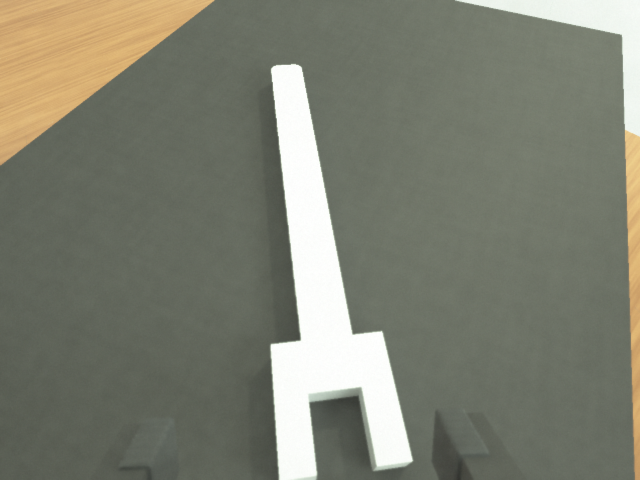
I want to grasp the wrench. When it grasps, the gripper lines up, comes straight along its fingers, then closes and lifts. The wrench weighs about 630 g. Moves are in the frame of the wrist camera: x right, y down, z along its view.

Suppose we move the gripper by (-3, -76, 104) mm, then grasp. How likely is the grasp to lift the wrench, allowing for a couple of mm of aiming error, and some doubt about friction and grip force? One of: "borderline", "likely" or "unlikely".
likely

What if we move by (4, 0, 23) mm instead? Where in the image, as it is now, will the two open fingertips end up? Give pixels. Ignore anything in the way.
(214, 409) and (425, 402)

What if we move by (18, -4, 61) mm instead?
(269, 363) and (434, 358)

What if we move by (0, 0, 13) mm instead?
(192, 423) and (421, 416)
